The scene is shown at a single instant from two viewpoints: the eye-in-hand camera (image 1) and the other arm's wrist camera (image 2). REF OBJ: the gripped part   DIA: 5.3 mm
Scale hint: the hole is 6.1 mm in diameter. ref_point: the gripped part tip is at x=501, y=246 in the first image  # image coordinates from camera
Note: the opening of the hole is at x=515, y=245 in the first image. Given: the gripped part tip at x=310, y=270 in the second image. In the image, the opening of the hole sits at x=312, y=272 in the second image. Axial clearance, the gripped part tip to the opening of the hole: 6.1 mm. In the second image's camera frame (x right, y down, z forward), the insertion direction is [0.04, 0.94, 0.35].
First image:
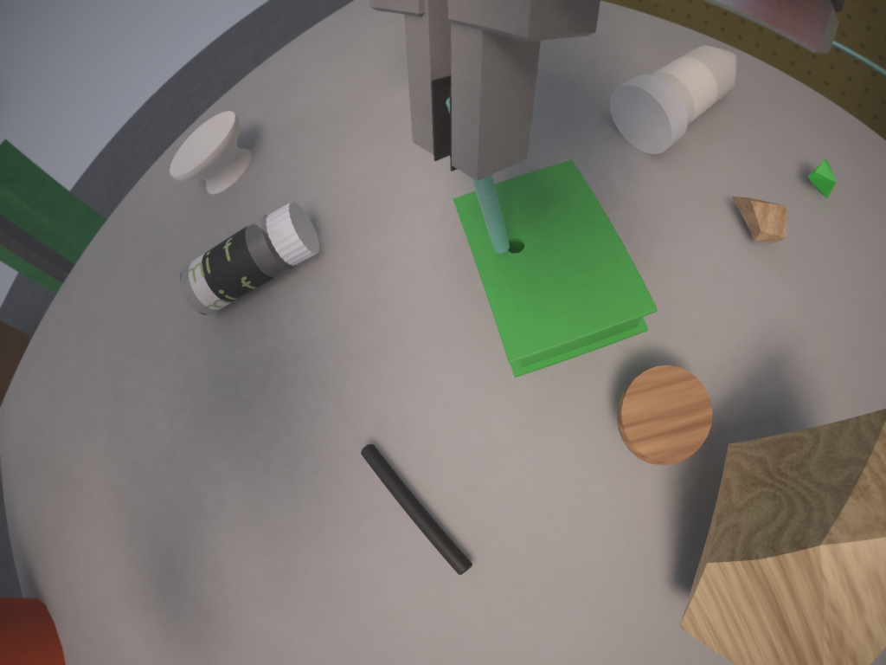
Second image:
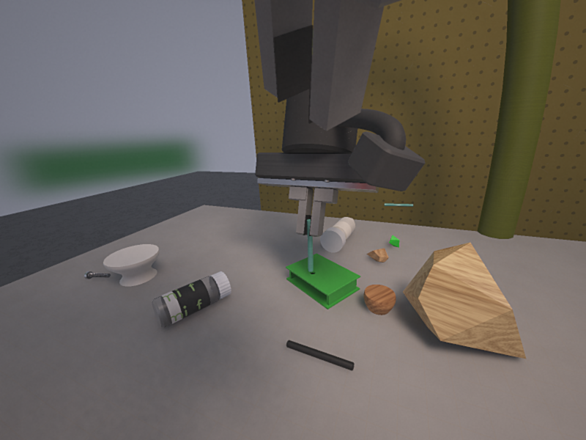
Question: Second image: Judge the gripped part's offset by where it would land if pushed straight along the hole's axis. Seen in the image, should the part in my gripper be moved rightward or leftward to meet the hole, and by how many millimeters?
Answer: Rightward, 2.0 mm
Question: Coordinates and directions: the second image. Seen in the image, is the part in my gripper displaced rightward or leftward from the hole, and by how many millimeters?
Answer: Leftward, 2.0 mm
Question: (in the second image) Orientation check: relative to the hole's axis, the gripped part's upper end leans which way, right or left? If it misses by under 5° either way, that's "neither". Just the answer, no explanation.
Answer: neither
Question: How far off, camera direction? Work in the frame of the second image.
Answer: 5.2 mm too close to the camera.
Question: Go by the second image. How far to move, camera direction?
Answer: 5.2 mm away from the camera.
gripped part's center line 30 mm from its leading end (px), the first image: x=483, y=183
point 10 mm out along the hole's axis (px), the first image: x=511, y=228
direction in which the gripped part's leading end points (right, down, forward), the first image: [0.27, 0.37, 0.89]
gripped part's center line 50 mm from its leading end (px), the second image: x=309, y=227
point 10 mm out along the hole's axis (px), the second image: x=312, y=264
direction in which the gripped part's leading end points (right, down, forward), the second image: [0.04, 0.94, 0.35]
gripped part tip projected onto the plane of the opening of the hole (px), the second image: x=310, y=275
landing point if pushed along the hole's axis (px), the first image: x=504, y=256
